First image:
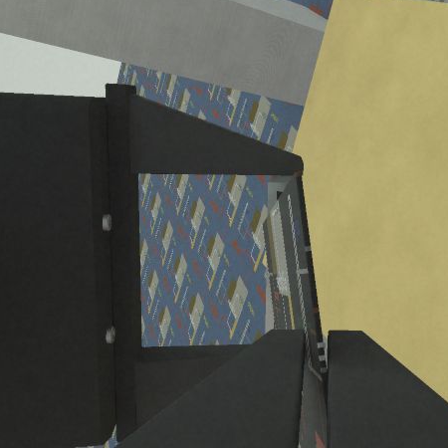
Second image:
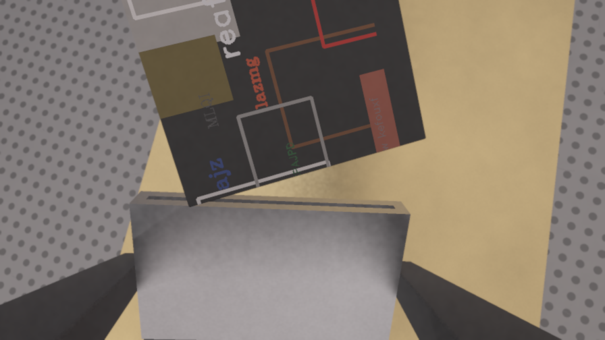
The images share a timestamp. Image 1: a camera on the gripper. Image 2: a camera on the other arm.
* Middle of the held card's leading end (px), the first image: (275, 315)
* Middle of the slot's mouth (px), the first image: (278, 280)
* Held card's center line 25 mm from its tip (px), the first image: (282, 321)
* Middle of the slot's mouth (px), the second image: (273, 202)
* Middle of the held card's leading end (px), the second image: (312, 171)
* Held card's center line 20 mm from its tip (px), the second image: (288, 80)
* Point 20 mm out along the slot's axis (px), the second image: (277, 113)
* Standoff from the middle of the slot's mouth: 7.7 mm
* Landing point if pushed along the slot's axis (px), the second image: (309, 203)
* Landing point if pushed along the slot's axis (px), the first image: (277, 306)

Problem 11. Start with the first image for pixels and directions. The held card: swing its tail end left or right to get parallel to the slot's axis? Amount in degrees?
5° left

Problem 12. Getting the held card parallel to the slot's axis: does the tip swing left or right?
Right

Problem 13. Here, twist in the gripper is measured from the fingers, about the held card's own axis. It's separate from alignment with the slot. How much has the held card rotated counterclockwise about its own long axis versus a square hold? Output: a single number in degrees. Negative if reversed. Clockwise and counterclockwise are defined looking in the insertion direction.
10

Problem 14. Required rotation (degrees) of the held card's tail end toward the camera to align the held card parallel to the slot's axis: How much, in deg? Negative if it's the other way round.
-19

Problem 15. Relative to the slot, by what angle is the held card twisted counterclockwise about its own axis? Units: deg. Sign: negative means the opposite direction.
8

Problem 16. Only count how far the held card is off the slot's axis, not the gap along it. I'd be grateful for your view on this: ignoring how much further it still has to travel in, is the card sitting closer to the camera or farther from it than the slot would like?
farther

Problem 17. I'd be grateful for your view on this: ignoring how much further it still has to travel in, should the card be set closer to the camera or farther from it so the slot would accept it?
closer
